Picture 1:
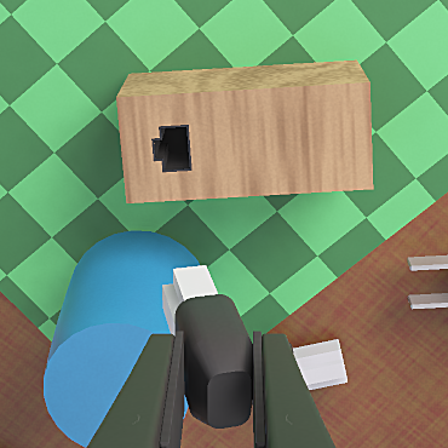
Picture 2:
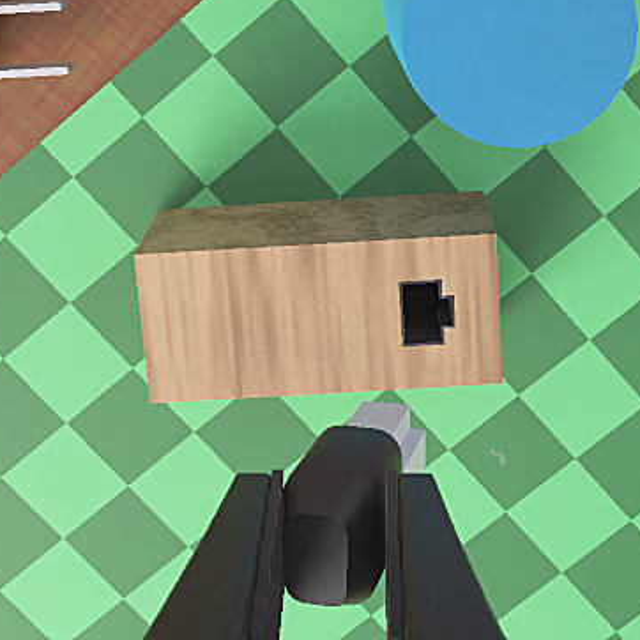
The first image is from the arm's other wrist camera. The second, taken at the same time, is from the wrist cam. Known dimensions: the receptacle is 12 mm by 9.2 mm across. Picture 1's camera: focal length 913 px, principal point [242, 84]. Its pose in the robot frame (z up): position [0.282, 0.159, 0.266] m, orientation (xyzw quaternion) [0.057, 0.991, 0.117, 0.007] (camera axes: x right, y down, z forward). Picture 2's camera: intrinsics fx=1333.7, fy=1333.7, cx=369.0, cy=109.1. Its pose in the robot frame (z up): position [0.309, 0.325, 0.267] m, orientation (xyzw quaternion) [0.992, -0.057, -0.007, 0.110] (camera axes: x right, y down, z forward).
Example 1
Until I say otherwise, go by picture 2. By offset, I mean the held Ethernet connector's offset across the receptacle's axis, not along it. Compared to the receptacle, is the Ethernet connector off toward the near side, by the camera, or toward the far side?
Toward the near side, 8.7 mm.
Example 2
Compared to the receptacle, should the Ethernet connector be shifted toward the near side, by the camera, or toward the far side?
Toward the far side, 8.7 mm.
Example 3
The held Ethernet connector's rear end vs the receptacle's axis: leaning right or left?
left
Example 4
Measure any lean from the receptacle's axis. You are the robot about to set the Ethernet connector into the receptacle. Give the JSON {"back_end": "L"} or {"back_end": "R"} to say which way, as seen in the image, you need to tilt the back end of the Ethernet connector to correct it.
{"back_end": "R"}
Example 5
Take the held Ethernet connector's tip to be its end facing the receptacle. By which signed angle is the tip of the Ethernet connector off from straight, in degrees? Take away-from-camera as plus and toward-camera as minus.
+5.4°
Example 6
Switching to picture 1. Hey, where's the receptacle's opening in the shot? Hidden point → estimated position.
[175, 148]
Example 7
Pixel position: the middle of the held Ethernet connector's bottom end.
[189, 292]
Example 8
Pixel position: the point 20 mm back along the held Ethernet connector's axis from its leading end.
[210, 348]
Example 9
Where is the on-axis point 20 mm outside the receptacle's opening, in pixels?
[169, 172]
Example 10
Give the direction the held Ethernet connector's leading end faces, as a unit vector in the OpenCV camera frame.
[-0.24, -0.30, 0.92]
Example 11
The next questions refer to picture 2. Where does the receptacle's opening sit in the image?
[421, 313]
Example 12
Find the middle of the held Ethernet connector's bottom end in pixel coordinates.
[386, 442]
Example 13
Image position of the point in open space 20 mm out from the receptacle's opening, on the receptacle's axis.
[426, 355]
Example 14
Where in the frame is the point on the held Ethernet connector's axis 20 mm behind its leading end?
[349, 504]
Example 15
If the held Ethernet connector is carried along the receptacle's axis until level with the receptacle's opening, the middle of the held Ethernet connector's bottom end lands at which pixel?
[382, 272]
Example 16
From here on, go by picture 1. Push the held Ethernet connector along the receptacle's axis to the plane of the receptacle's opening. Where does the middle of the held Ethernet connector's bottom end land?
[203, 177]
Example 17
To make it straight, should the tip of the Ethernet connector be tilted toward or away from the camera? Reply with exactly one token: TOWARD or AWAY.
AWAY
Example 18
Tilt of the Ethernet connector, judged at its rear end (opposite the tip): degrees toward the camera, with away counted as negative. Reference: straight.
-1.9°
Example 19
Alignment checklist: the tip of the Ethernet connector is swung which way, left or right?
left
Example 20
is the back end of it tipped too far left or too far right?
right
